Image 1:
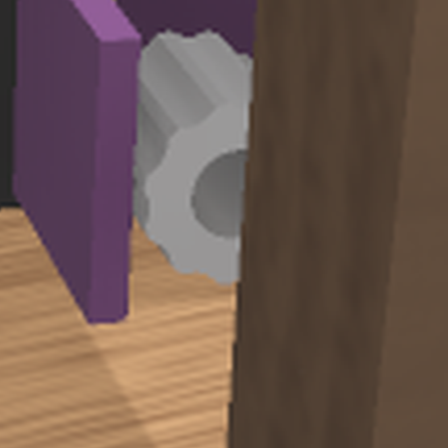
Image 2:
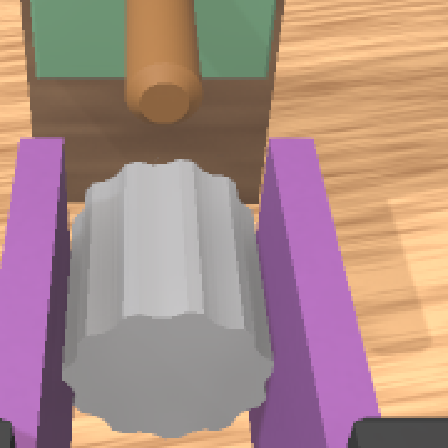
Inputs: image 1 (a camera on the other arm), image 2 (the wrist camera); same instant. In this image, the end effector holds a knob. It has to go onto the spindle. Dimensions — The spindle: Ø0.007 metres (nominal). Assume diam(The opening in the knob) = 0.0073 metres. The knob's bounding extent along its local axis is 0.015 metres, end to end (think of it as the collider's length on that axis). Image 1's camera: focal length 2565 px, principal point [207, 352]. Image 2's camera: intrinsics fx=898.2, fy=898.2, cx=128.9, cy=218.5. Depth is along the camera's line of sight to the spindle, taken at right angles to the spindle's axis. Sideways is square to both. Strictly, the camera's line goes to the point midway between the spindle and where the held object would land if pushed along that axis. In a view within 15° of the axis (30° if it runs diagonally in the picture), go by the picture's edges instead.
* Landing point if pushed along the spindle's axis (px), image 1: [289, 263]
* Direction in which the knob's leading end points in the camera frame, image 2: [0.00, -0.69, 0.72]
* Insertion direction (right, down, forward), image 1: [0.30, 0.47, -0.83]
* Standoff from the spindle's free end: 12 mm
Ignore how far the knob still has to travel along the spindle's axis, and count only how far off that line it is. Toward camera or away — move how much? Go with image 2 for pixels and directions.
4 mm toward the camera.
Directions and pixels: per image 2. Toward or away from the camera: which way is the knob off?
Away from the camera
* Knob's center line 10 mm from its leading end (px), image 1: [198, 142]
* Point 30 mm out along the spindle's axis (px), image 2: [177, 375]
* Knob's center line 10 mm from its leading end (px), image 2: [166, 321]
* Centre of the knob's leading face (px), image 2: [163, 227]
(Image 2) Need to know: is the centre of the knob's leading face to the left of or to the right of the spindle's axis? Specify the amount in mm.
1 mm left
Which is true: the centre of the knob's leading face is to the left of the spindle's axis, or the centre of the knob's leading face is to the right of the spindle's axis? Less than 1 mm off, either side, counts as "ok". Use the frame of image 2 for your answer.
ok
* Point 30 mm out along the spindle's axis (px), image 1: [166, 54]
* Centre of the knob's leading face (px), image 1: [237, 194]
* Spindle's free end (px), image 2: [164, 103]
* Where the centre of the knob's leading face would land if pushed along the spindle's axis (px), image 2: [159, 139]
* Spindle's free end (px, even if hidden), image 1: [288, 211]
